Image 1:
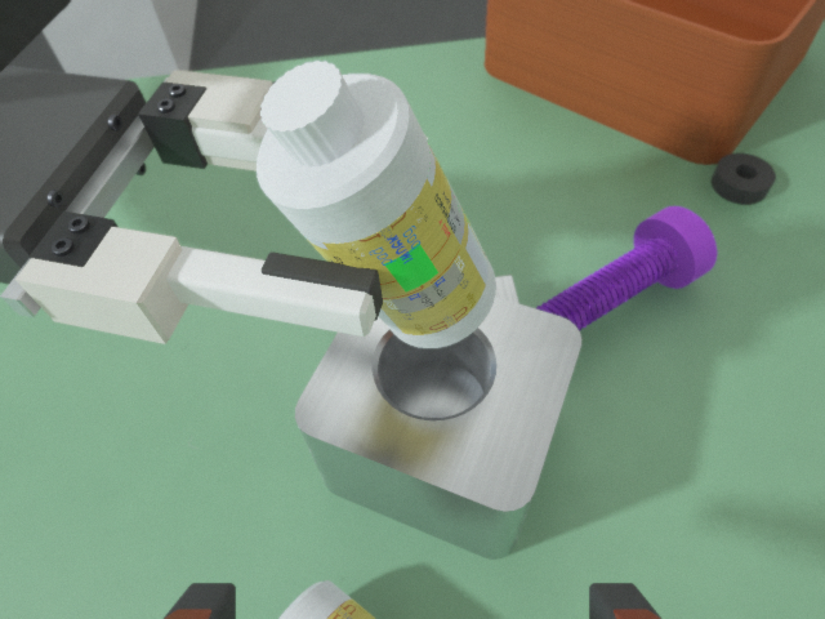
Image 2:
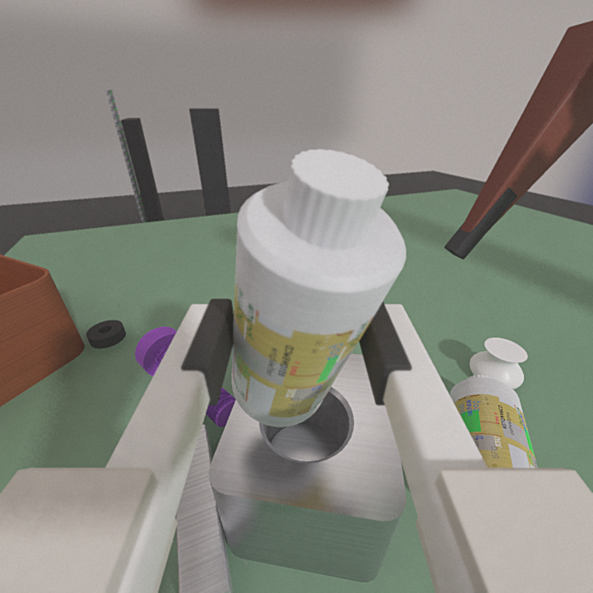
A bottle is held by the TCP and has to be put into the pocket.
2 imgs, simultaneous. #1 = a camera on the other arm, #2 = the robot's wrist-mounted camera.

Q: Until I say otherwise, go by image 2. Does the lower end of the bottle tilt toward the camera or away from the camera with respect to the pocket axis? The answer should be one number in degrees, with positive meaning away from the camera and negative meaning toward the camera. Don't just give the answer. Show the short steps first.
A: If it were straight, the bottle would be seen about 43° from end-on
It's seen about 27° from end-on
Its rear end leans 43 - 27 = 16° toward the camera, so its lower end points away from the camera
Answer: 16
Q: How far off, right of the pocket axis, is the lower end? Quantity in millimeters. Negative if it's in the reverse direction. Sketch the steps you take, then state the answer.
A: Lower end at (278, 380), pocket at (306, 416)
Gap along the axis ≈ 24.8 mm
Pushed straight in, it lands at (280, 416)
Its miss has a component of 25.8 px left
Scale that way ≈ 2.08 px/mm
Offset = 25.8 / 2.08 = 12.4 mm
Answer: -12.4
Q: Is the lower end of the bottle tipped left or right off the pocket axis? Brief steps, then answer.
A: Lower end at (278, 380)
50 mm back along its center line: (299, 309)
If it were straight, that would be at (274, 279)
The difference has a component of 25.7 px right
At about 3.02 px/mm, that's 25.7 / 3.02 = 8.5 mm
Its rear end leans asin(8.5 / 50) = 10° that way, so its lower end points left
Answer: Left
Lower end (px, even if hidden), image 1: (440, 296)
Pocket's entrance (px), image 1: (434, 363)
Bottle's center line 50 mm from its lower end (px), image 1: (382, 213)
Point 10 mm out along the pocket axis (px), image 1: (433, 349)
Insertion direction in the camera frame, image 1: [0.04, 0.57, 0.82]
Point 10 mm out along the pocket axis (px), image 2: (306, 402)
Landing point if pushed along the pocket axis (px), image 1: (440, 335)
